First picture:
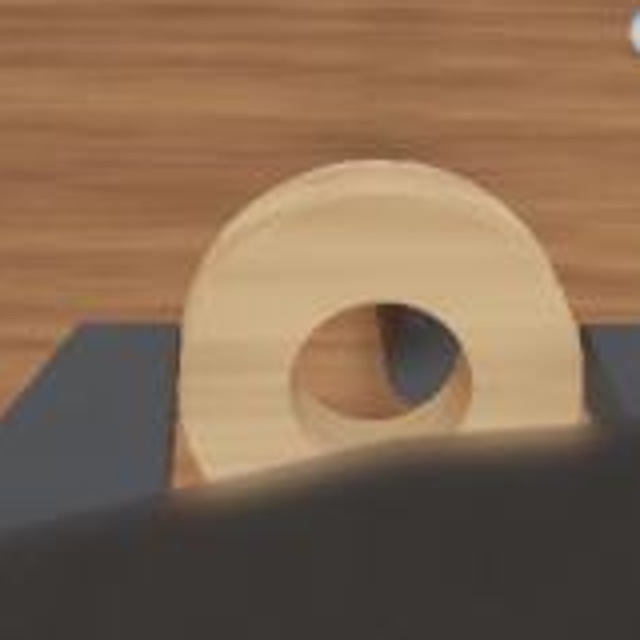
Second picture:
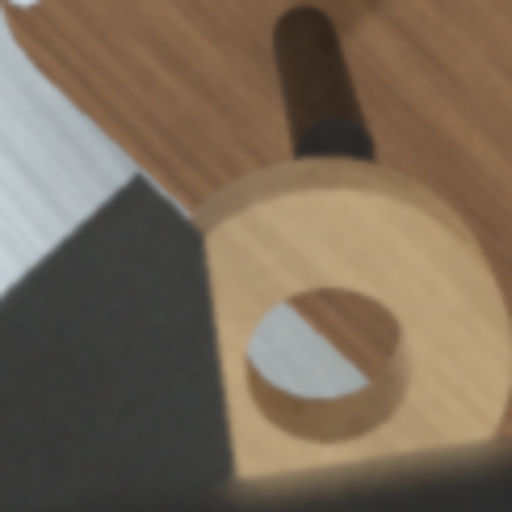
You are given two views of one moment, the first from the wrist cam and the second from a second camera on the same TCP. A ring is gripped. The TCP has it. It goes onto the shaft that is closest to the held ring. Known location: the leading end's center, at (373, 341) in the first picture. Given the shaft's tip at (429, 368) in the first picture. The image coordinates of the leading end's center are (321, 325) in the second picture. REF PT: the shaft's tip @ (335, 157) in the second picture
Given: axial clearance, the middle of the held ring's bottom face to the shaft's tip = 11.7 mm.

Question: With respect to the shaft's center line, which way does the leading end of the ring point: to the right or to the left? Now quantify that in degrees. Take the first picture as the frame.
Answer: 0°
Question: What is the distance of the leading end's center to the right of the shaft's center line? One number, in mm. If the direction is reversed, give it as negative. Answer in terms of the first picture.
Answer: -3.3
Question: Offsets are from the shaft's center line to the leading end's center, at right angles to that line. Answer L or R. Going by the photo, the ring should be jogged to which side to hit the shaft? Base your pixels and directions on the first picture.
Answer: R
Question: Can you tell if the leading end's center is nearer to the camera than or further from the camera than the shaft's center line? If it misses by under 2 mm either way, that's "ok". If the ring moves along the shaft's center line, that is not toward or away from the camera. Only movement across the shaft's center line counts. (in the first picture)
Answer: nearer
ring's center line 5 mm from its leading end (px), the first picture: (378, 373)
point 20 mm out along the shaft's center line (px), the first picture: (459, 504)
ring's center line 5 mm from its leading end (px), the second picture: (326, 354)
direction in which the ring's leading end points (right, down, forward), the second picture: [-0.01, -0.33, 0.94]
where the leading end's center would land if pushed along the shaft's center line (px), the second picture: (310, 265)
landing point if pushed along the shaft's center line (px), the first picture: (363, 273)
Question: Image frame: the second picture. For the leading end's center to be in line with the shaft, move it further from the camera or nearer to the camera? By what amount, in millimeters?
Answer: nearer, 7.7 mm
